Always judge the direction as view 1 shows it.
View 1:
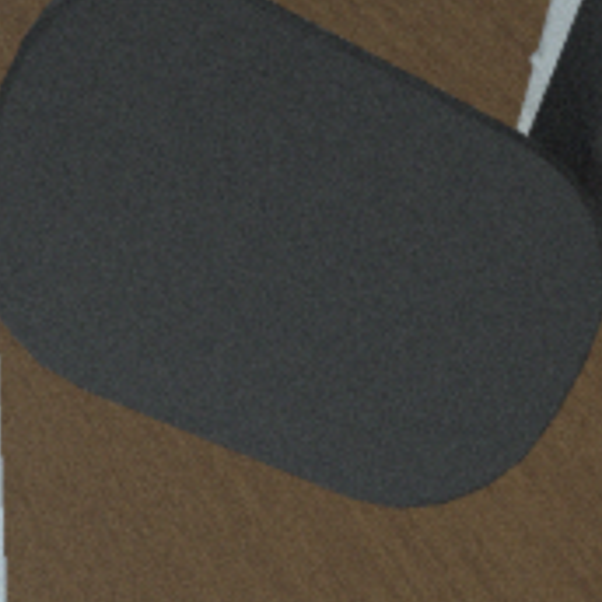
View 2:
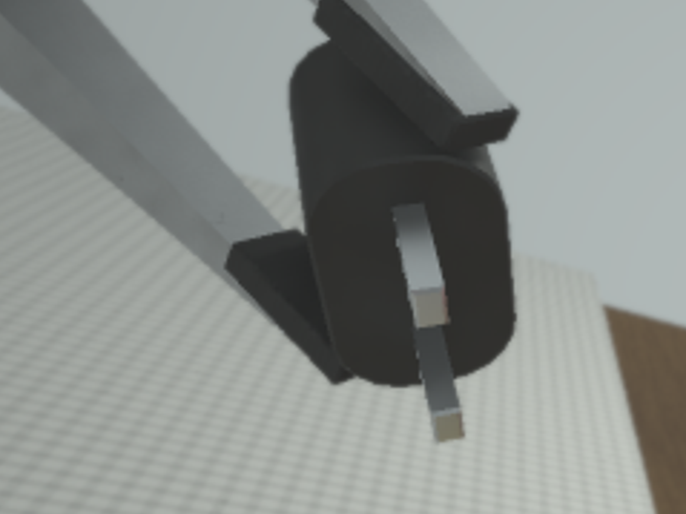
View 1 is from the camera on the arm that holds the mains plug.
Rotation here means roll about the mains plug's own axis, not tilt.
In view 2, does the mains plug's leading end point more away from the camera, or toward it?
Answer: Toward

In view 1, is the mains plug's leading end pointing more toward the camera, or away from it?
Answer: Away

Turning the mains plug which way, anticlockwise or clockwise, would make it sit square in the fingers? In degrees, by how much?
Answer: Anticlockwise, 24.3°
